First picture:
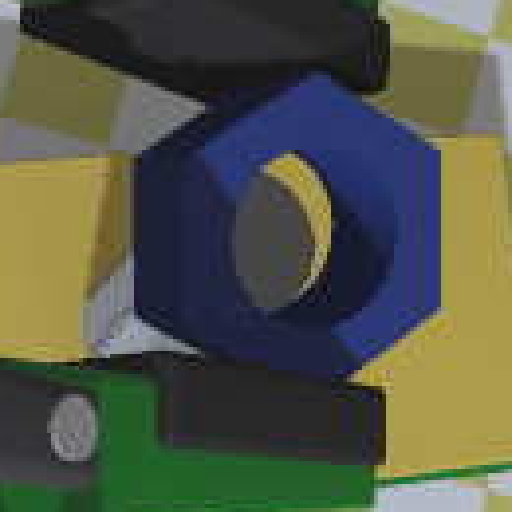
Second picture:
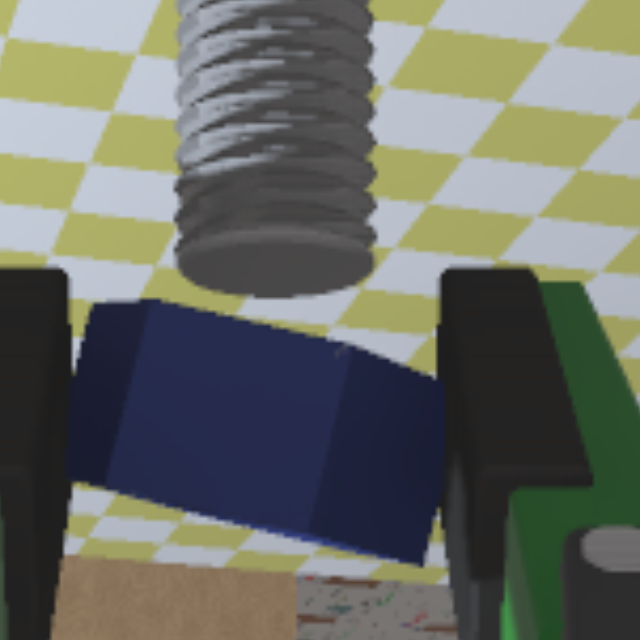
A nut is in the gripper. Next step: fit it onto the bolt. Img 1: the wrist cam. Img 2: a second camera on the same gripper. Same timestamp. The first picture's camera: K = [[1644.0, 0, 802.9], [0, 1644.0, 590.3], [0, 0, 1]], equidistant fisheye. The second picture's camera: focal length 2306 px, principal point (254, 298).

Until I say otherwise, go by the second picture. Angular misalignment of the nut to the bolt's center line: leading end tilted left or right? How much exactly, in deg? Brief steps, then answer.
Leading end at (276, 344)
10 mm back along its center line: (244, 473)
If it were straight, that would be at (276, 474)
The difference has a component of 32.3 px left
At about 13.29 px/mm, that's 32.3 / 13.29 = 2.4 mm
Its tail end leans asin(2.4 / 10) = 14° that way, so its leading end points right
Final answer: Right, 14 deg

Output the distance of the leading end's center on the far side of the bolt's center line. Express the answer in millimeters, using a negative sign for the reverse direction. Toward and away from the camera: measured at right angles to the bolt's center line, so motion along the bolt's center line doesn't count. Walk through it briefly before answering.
The second picture: leading end at (276, 344), bolt at (275, 271)
The first picture: leading end at (256, 229), bolt at (242, 242)
Let g be the gap along the axis, d the offset away from the second picture's camera, and s the offset to the right in the second picture
s ≈ 0.0 mm
In the second picture it looks 5.6 mm out along the axis: 0.95 g + 0.3 d = 5.6
In the first picture it looks -0.1 mm across the axis (down is positive): 0.64 d - 0.77 s = -0.1
Solving: g = 5.9 mm, d = -0.2 mm
Final answer: -0.2

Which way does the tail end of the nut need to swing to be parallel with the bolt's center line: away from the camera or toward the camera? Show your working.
If it were straight, the nut would be seen about 74° from end-on
It's seen about 84° from end-on
Its tail end leans 84 - 74 = 10° away from the camera, so its leading end points toward the camera
Final answer: Toward
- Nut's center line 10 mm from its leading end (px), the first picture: (300, 235)
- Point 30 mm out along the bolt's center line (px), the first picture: (333, 171)
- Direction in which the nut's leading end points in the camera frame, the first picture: [-0.67, -0.23, 0.70]
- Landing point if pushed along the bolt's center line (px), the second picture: (275, 270)
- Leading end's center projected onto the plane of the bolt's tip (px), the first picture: (241, 241)
